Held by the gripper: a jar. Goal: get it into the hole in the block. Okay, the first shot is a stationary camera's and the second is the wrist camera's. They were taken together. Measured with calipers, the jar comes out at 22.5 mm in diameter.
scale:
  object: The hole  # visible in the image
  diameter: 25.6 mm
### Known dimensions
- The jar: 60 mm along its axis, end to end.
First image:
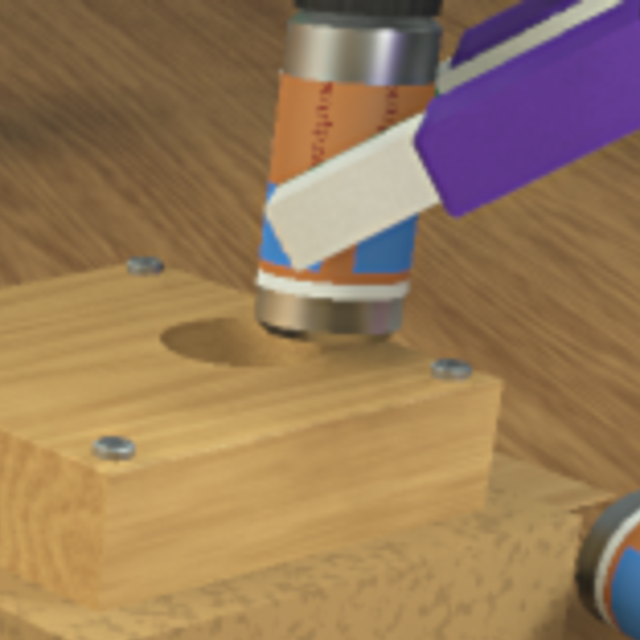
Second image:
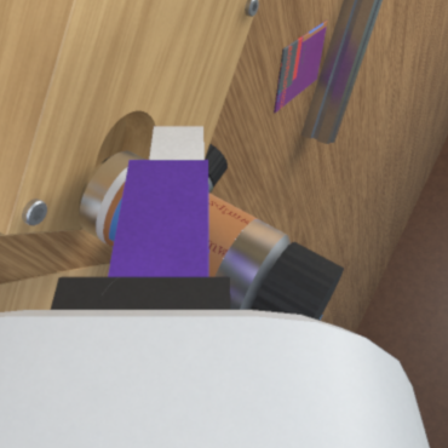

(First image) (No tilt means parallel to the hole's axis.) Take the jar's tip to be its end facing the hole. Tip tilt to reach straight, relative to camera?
7° away from the camera.
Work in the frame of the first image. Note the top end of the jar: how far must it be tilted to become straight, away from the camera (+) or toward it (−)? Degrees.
-7°
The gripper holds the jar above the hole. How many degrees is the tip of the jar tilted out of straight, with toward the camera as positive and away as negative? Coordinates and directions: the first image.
+7°
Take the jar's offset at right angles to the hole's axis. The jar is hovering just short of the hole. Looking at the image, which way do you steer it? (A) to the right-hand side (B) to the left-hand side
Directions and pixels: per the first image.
B
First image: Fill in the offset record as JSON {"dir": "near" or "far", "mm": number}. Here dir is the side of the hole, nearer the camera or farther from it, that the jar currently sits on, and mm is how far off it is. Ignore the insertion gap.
{"dir": "near", "mm": 0.9}
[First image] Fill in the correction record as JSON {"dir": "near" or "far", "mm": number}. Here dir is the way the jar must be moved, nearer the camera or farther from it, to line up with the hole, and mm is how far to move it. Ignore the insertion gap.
{"dir": "far", "mm": 0.9}
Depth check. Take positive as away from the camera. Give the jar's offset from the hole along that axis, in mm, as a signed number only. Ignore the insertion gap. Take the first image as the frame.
-0.9
